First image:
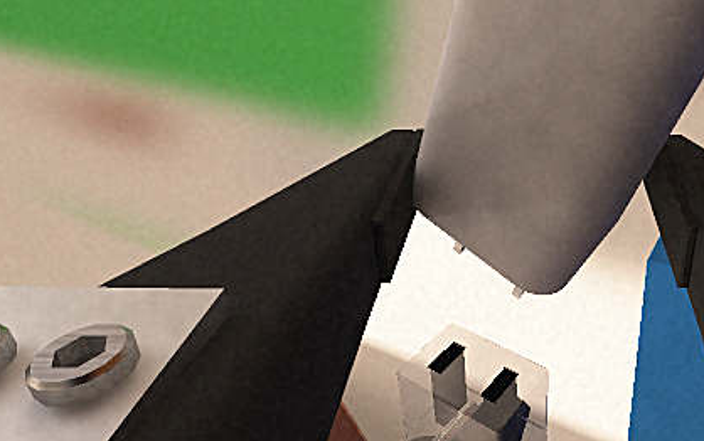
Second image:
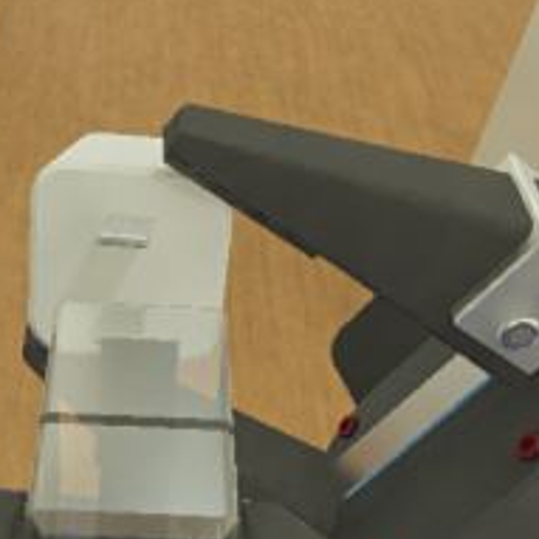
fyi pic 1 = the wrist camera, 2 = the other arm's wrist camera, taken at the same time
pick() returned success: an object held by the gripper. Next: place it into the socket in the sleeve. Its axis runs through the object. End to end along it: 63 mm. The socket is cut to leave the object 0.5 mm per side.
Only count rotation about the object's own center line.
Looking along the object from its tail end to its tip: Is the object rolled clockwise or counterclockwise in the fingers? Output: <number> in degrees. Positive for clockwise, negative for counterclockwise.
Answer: 32
